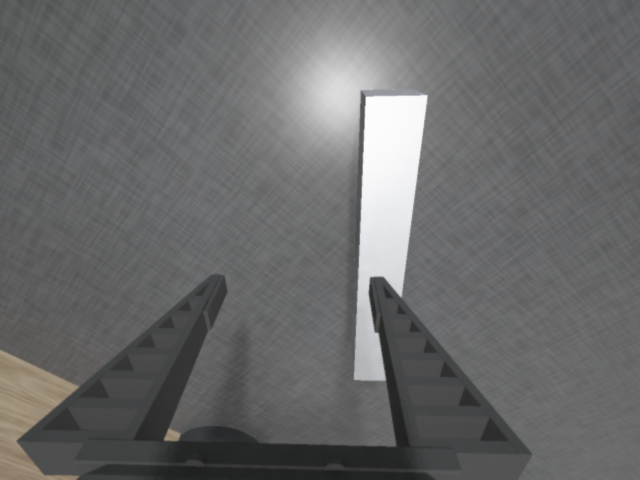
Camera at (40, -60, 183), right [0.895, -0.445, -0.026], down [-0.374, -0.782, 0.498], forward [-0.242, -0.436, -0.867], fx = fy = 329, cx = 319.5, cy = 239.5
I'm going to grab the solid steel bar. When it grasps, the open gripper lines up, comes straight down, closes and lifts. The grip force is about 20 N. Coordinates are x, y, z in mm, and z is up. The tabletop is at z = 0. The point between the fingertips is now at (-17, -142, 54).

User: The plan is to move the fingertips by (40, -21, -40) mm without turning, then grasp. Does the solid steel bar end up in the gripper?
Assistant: Yes.
